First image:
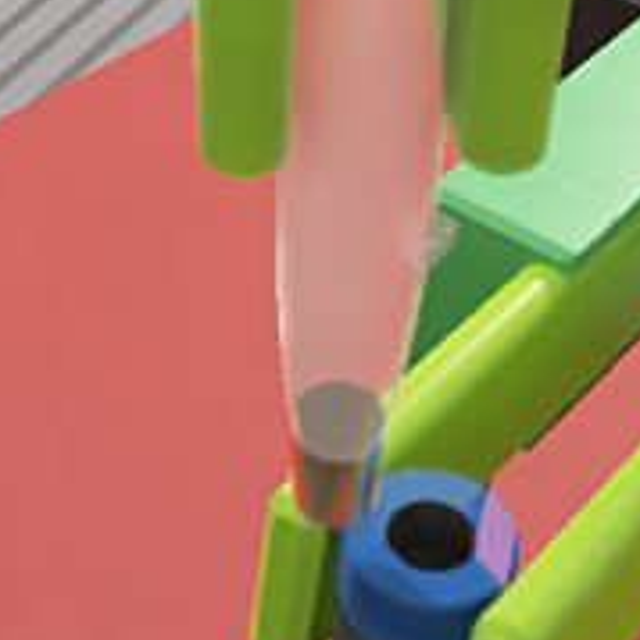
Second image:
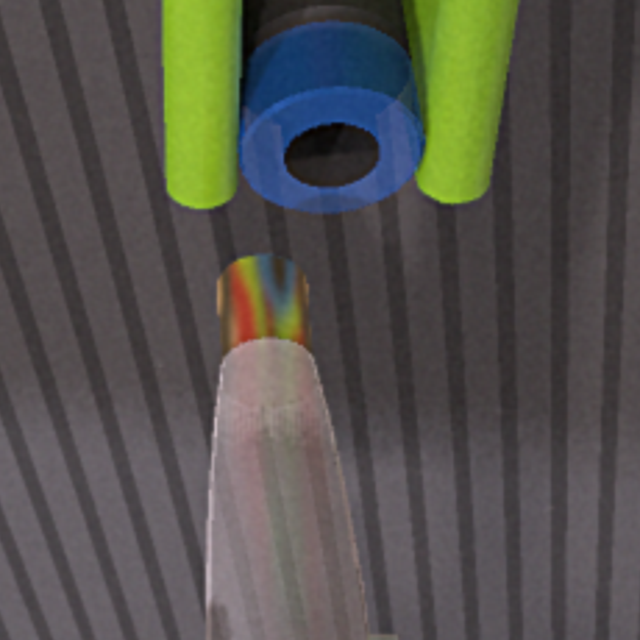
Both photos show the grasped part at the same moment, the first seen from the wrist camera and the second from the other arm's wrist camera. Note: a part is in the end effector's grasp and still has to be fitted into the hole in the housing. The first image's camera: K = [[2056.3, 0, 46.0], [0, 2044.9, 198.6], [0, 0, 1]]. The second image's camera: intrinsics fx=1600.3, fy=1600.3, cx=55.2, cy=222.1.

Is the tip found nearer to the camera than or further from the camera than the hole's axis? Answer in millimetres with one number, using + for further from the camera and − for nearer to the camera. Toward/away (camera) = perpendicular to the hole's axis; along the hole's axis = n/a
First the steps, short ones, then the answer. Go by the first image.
The first image: tip at (333, 494), hole at (431, 535)
The second image: tip at (261, 281), hole at (331, 156)
Let g be the gap along the axis, d the offset away from the first image's camera, and s the offset to the right in the first image
s ≈ -8.1 mm
In the first image it looks 2.0 mm out along the axis: 0.62 g + 0.79 d + 0.03 s = 2.0
In the second image it looks 9.1 mm out along the axis: 0.74 g - 0.63 d - 0.24 s = 9.1
Solving: g = 7.2 mm, d = -2.8 mm
Answer: -2.8

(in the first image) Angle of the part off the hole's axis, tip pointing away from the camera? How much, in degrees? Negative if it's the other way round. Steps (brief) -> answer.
If it were straight, the part would be seen about 39° from end-on
It's seen about 39° from end-on
Its rear end leans 39 - 39 = 0°
Answer: 0
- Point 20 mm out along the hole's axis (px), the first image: (452, 372)
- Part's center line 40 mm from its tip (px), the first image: (362, 112)
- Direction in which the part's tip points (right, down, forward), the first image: [0.05, 0.73, 0.68]
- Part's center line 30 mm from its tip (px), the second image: (287, 635)
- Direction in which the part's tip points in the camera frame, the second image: [0.03, -0.76, 0.65]
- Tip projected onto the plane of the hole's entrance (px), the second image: (256, 211)
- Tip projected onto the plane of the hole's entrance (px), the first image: (328, 550)

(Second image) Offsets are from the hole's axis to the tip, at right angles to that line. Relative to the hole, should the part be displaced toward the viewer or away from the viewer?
Toward the viewer

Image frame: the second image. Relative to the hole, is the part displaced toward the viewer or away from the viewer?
Away from the viewer
